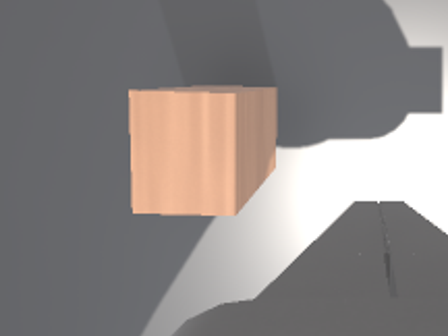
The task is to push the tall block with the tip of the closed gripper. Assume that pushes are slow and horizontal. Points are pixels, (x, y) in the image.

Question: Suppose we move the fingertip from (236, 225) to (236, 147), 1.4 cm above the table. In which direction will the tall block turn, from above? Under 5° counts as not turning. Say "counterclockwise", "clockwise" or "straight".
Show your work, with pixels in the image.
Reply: In the image, it goes mostly up.
The center of mass is at (219, 137). Projected to the push's height, it's at (236, 129).
The push's line passes through the center of mass.
Pushing up, through the center of mass, slides it with almost no turn.
Answer: straight
